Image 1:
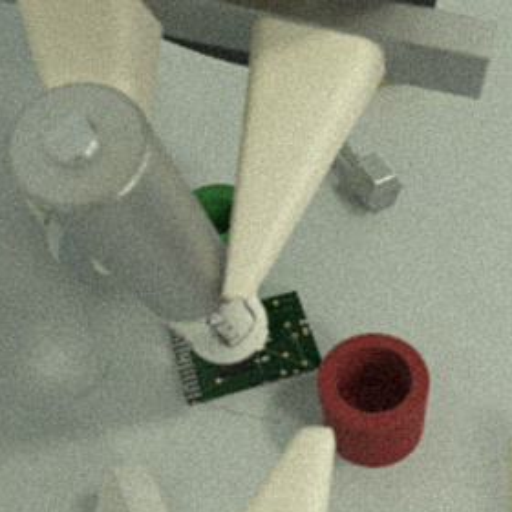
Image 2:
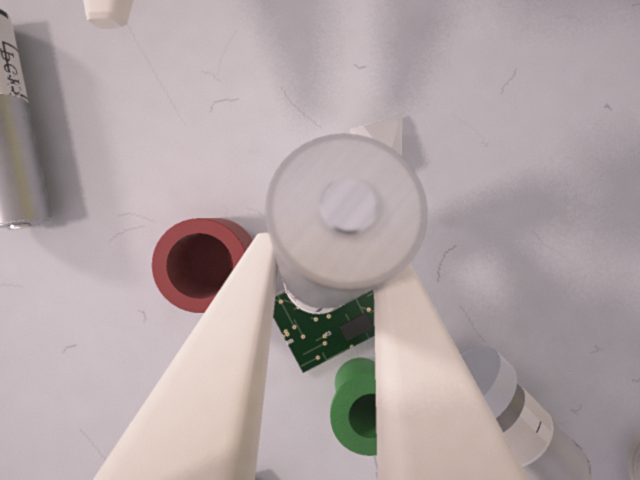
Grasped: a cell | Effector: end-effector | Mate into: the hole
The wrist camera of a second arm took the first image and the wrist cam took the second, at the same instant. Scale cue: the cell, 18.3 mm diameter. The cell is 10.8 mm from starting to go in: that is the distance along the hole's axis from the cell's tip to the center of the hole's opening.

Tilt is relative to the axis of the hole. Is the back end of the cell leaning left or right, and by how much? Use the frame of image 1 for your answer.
Left, 6°

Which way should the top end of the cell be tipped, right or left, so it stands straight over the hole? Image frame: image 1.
It should be tipped right.

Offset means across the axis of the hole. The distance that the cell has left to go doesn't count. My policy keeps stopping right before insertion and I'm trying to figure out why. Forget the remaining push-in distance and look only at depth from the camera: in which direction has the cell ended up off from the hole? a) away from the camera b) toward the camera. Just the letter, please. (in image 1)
a

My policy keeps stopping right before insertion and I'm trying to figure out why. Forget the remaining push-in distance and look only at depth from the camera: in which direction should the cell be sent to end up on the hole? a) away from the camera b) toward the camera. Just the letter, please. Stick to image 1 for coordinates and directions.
b

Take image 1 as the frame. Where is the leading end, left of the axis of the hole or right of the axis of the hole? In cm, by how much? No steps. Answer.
Left, 3.1 cm

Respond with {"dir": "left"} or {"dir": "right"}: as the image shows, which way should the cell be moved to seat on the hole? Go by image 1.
{"dir": "right"}

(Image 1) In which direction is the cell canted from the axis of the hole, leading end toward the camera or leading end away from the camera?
Away
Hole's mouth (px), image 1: x=373, y=378
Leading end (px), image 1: x=229, y=328
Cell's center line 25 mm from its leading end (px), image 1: x=190, y=281
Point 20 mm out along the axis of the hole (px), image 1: x=372, y=330
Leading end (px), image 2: x=318, y=278
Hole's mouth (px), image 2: x=199, y=266
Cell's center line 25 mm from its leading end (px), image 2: x=324, y=264
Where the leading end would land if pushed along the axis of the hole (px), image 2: x=316, y=273
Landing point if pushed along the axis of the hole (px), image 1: x=239, y=354
